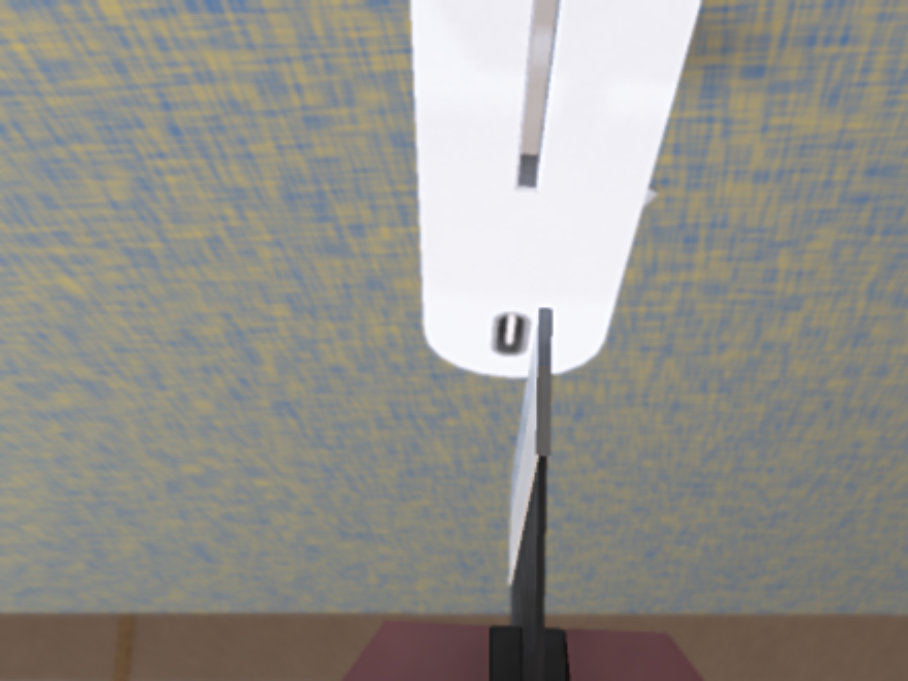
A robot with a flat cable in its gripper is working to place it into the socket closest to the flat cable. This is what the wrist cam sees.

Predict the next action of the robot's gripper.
It's lined up and straight, so slide it straight in.
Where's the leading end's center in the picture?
[528, 407]
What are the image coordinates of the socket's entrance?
[540, 75]
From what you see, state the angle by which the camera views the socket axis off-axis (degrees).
47.4
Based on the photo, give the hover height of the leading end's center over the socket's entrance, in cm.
2.98
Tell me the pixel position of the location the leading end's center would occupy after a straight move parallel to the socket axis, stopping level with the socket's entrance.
[536, 76]
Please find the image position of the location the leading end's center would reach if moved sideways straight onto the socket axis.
[532, 406]
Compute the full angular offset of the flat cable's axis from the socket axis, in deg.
0.2
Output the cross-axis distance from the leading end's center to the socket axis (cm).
0.03
